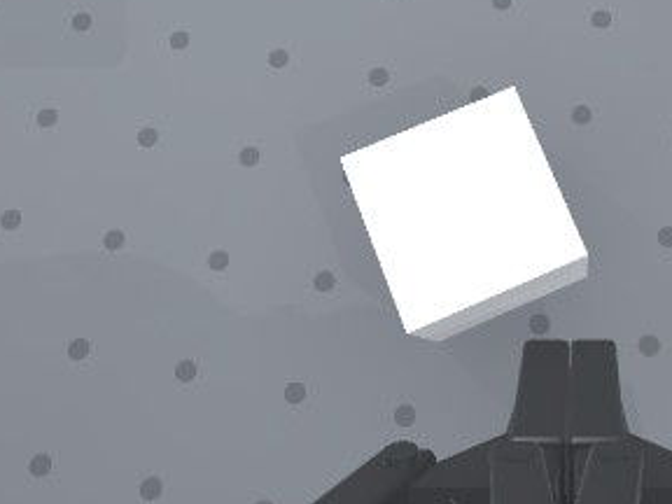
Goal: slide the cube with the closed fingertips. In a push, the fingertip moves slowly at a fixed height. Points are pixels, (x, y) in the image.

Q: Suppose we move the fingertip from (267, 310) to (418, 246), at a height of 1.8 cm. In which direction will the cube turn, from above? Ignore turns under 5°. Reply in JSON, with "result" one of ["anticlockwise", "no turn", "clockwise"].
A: {"result": "no turn"}
